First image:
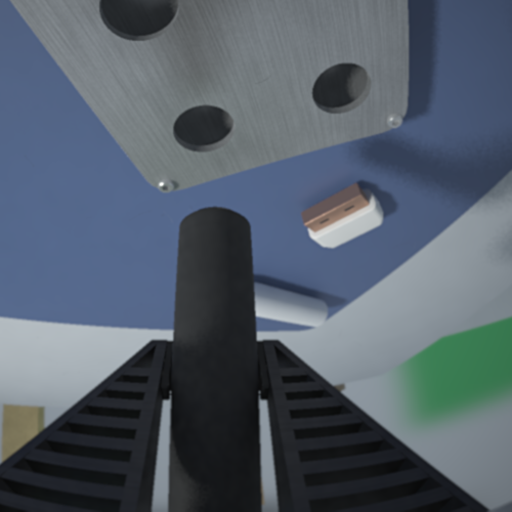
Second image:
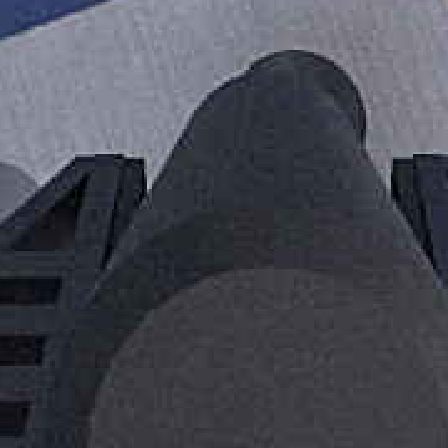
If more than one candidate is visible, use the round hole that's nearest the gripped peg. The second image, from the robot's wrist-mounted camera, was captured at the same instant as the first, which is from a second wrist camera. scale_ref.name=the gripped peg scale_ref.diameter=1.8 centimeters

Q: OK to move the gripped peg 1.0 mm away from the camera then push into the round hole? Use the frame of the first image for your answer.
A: Not yet. That move goes the wrong way. Tilt the gripped peg's tail end 5 degrees right, pivoting on its leading end. Move the gripped peg 1.0 mm towards the camera. Then push it straight in.
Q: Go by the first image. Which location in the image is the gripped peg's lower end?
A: (215, 223)
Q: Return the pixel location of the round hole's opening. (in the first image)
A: (204, 129)
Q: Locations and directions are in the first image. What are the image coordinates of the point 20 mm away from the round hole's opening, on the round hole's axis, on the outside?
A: (209, 176)
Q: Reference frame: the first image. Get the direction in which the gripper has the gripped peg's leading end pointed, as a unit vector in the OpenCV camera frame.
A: [0.00, -0.84, 0.55]
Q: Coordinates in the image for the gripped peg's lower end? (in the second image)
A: (268, 158)
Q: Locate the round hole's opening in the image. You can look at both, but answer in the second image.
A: (294, 123)
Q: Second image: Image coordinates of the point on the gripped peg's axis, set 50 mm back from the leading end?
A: (268, 306)
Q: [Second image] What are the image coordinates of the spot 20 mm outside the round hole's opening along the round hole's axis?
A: (282, 145)
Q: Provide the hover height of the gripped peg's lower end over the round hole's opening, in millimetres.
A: 35.3 mm
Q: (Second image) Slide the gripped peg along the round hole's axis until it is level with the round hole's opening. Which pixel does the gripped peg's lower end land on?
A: (292, 116)
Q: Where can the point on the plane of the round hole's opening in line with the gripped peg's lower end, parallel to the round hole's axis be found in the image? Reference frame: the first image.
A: (204, 132)
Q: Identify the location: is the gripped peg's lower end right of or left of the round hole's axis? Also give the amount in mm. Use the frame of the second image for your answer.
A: Left, 0.3 mm
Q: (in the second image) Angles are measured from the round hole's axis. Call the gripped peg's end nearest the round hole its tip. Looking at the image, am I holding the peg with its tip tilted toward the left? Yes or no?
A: Yes
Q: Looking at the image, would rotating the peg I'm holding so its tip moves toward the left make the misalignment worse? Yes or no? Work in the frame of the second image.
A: Yes
